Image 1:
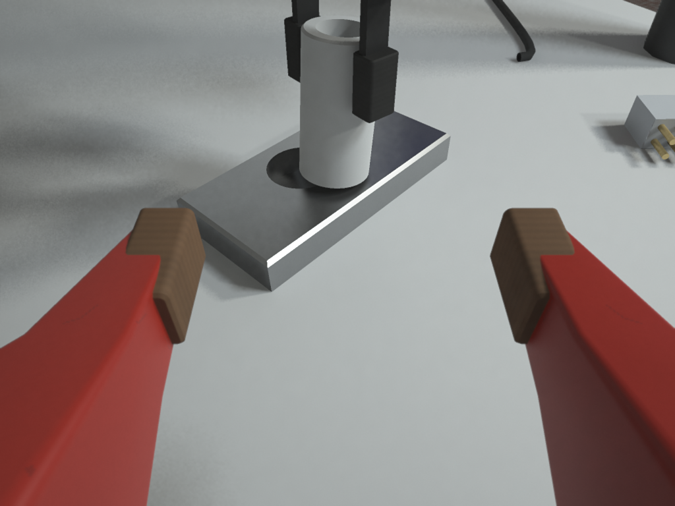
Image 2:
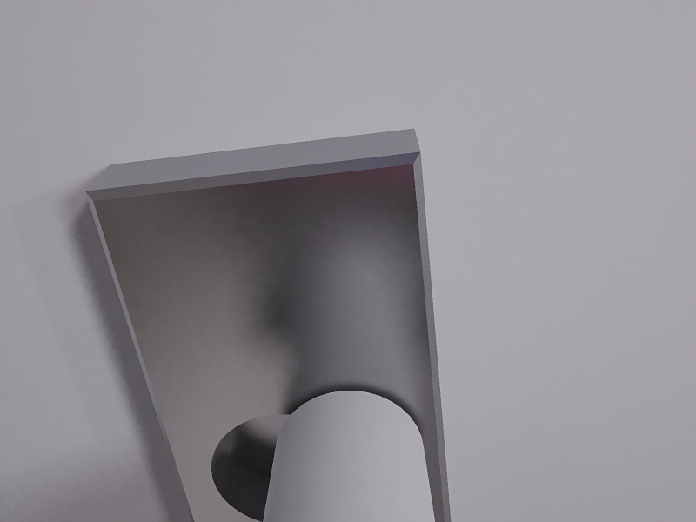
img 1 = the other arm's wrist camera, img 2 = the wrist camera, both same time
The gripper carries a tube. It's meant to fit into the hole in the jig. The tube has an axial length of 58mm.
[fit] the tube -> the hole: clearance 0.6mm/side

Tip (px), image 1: (334, 168)
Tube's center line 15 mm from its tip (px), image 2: (349, 506)
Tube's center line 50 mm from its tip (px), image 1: (341, 49)
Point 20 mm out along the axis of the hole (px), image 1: (298, 126)
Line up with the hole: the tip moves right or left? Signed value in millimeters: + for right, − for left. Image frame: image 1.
-14
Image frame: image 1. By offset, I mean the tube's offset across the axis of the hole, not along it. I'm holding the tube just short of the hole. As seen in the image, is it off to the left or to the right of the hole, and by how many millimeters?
To the right, 14 mm
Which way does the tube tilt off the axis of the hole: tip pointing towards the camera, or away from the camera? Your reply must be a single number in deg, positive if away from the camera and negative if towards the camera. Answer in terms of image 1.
-4
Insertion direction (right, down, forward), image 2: [0.00, -0.45, 0.89]
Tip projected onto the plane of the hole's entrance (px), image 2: (349, 445)
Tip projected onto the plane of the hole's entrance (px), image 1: (334, 173)
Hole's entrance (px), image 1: (301, 166)
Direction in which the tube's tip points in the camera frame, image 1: [-0.06, 0.75, 0.66]
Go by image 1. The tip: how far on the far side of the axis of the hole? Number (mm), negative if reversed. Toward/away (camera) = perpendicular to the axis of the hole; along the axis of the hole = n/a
-6
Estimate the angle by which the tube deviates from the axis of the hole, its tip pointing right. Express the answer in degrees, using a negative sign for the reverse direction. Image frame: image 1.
-5
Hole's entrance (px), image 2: (285, 472)
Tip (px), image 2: (349, 454)
